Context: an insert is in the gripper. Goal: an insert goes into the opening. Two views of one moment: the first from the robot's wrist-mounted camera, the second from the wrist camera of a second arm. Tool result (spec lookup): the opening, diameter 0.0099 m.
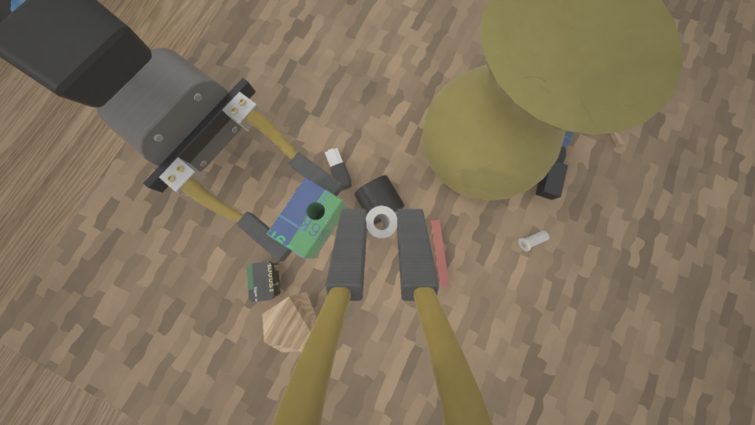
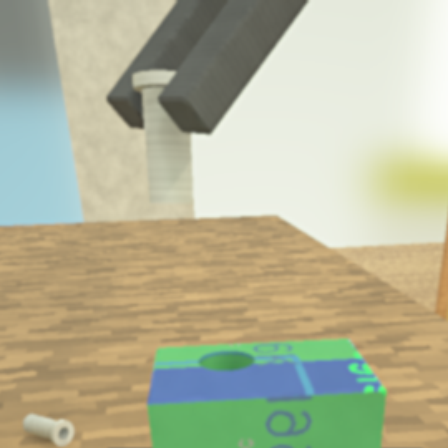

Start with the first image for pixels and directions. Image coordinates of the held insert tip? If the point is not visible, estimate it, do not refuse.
(376, 224)

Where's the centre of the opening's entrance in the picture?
(315, 211)

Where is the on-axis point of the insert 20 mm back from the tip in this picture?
(381, 222)

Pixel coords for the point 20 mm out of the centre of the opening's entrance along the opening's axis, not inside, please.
(306, 203)

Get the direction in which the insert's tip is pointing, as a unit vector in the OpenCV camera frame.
[-0.09, 0.08, 0.99]

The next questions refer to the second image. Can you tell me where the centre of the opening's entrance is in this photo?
(226, 360)

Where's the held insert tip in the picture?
(171, 203)

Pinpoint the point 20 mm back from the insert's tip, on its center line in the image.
(165, 88)

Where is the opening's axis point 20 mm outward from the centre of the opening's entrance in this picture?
(220, 239)

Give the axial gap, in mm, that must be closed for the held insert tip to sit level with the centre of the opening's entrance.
22.1 mm

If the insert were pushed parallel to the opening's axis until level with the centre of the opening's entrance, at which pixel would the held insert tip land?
(181, 310)

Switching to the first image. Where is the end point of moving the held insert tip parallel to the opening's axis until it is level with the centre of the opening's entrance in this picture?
(375, 229)

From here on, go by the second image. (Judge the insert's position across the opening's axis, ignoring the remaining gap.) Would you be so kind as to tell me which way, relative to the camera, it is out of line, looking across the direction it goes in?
Away from the camera

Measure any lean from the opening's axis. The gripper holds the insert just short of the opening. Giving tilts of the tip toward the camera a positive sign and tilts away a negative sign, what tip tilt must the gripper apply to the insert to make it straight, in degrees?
-6°

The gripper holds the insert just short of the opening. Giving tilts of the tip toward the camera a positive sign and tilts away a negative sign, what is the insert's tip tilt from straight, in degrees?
+6°

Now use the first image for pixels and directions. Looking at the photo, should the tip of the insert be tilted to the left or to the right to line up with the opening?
To the right.
